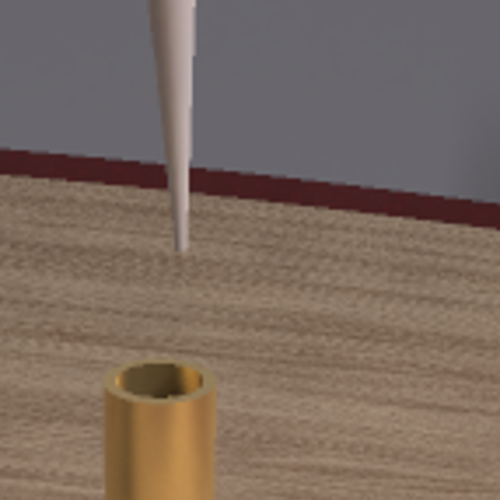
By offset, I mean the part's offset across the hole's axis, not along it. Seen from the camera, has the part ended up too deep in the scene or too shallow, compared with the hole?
Too deep
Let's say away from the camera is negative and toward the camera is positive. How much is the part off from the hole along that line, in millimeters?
-9.8 mm
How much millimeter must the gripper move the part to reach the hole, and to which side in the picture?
2.2 mm to the left
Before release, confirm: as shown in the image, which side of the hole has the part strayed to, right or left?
Right
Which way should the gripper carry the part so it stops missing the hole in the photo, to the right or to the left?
It should carry it to the left.
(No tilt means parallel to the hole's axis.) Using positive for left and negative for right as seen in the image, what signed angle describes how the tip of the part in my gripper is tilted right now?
-2°
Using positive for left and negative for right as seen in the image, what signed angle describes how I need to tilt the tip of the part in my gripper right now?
2°
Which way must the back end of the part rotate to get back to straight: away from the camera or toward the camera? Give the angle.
Away from the camera, 18°
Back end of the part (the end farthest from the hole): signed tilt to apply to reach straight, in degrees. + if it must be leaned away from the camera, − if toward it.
18°
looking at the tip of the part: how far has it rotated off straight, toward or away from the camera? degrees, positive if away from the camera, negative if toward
+18°
